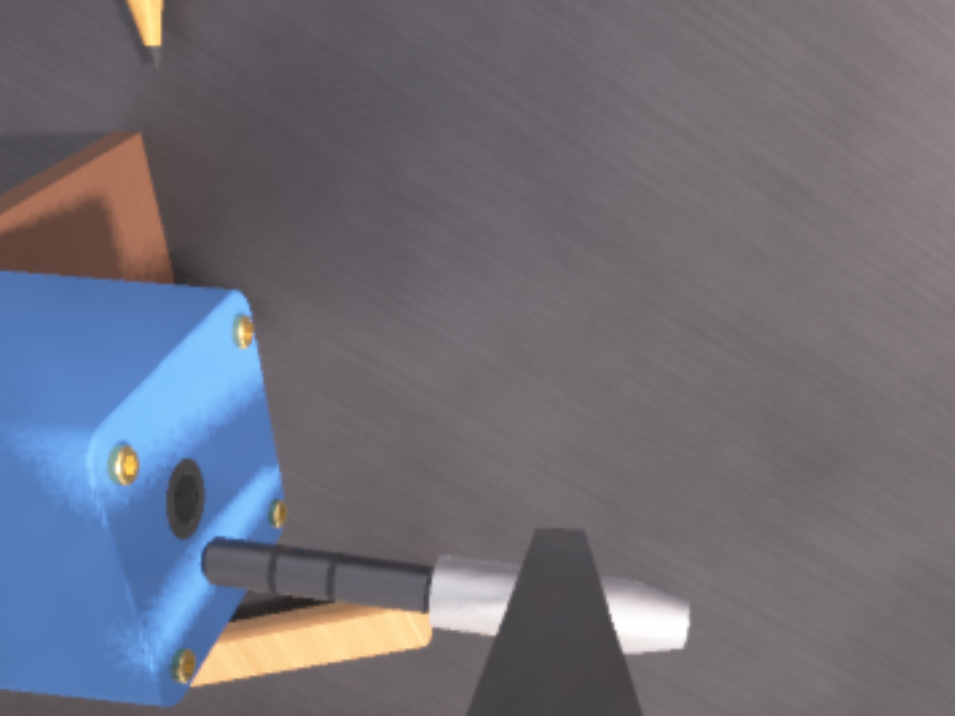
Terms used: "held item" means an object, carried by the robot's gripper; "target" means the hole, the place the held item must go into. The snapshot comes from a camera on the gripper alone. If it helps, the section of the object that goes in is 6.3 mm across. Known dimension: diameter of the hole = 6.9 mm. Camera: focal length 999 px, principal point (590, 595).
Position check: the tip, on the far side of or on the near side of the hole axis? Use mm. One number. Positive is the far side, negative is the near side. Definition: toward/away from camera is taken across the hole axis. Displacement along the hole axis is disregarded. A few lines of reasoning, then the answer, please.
Tip at (207, 559), hole at (186, 499)
Gap along the axis ≈ 6.4 mm
Pushed straight in, it lands at (159, 554)
Its miss has a component of 21.4 px to the near side
Scale that way ≈ 3.61 px/mm
Offset = 21.4 / 3.61 = 5.9 mm
Final answer: -5.9

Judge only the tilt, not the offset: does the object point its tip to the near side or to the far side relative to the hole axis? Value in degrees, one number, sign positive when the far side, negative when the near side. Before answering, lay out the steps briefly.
If it were straight, the object would be seen about 66° from end-on
It's seen about 68° from end-on
Its tail end leans 68 - 66 = 2° to the far side, so its tip points to the near side
Final answer: -2

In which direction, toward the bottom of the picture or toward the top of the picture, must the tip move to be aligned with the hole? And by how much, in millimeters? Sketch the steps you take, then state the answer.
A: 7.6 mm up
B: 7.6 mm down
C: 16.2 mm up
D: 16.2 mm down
Tip at (207, 559), hole at (186, 499)
Gap along the axis ≈ 6.4 mm
Pushed straight in, it lands at (159, 554)
Its miss has a component of 57.7 px toward the bottom of the picture
Scale that way ≈ 7.55 px/mm
Offset = 57.7 / 7.55 = 7.6 mm
Final answer: A

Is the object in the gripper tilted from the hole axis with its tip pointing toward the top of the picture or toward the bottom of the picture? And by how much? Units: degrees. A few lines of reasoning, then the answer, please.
Tip at (207, 559)
50 mm back along its center line: (591, 611)
If it were straight, that would be at (592, 597)
The difference has a component of 15.3 px toward the bottom of the picture
At about 7.85 px/mm, that's 15.3 / 7.85 = 1.9 mm
Its tail end leans asin(1.9 / 50) = 2° that way, so its tip points toward the top of the picture
Final answer: 2 degrees up

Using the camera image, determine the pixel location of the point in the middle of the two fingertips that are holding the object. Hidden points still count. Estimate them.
(558, 581)

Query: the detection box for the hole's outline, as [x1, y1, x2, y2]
[173, 473, 197, 524]

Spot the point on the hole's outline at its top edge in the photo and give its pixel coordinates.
(188, 473)

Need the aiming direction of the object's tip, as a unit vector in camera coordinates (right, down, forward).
[-0.99, -0.14, 0.02]

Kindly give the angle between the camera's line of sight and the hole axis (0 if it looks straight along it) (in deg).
64
